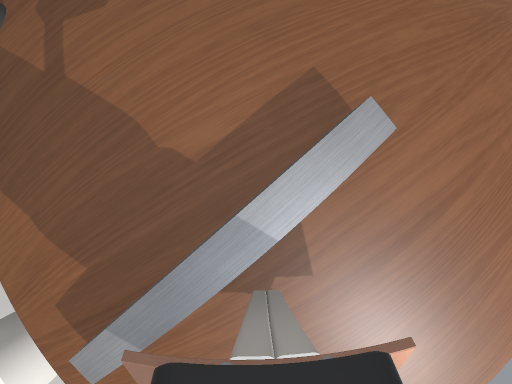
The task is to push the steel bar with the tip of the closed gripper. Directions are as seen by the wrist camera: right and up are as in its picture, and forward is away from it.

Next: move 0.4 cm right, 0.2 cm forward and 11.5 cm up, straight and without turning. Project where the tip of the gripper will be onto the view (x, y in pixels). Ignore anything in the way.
[273, 70]

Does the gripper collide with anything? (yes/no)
yes
